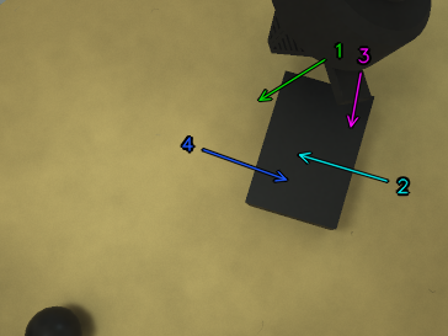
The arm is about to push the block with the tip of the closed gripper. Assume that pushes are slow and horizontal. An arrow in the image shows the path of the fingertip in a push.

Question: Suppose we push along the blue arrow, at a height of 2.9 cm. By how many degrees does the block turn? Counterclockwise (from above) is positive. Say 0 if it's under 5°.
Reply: 37
